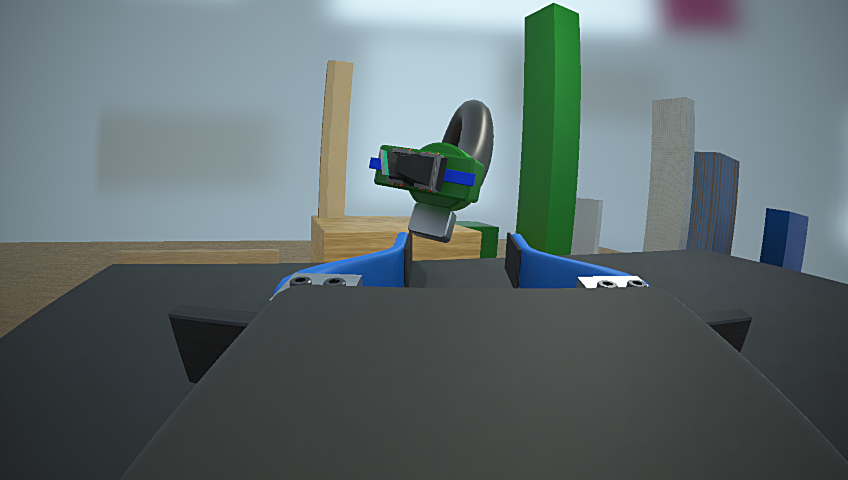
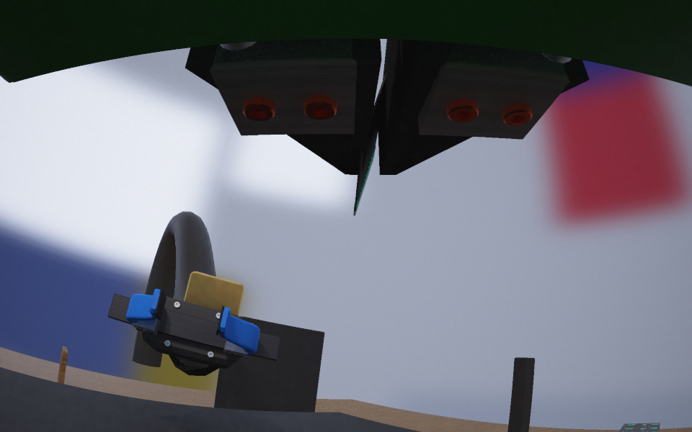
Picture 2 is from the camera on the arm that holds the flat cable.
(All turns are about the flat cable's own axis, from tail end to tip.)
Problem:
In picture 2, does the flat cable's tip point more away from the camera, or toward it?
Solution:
away
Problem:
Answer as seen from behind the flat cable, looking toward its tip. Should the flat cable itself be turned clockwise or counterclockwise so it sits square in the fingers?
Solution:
counterclockwise
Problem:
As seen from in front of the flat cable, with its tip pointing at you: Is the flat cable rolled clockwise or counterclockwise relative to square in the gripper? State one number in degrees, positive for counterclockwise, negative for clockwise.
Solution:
18
